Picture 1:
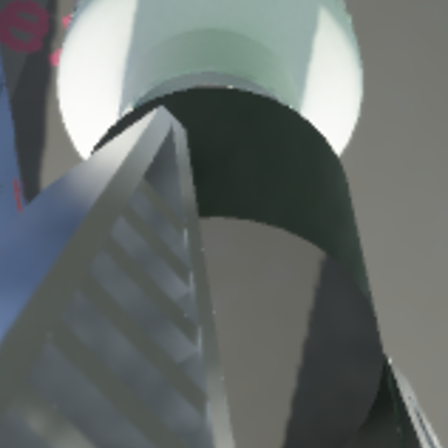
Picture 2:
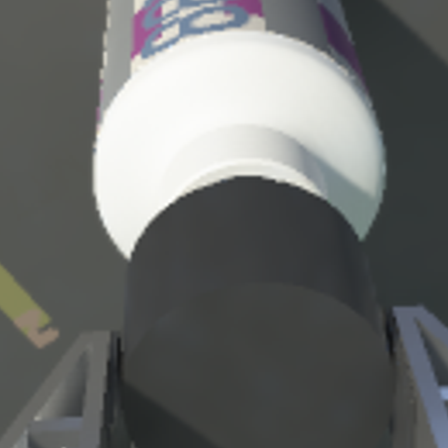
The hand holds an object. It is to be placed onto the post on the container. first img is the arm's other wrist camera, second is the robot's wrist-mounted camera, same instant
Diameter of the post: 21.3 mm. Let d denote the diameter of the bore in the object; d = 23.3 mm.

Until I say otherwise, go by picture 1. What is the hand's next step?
It's lined up and straight, so push it straight on.
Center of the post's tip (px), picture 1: (209, 155)
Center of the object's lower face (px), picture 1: (213, 209)
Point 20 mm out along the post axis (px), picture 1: (207, 272)
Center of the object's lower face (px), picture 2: (246, 286)
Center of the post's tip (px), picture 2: (246, 240)
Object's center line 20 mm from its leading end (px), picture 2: (257, 389)
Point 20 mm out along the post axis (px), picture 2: (255, 332)
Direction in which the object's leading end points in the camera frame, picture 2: [-0.03, -0.59, 0.80]
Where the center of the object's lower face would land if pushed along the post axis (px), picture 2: (242, 243)
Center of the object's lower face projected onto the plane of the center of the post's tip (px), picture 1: (213, 157)
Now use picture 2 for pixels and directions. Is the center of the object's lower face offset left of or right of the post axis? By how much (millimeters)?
0 mm
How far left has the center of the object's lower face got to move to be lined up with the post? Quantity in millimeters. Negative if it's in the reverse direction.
0
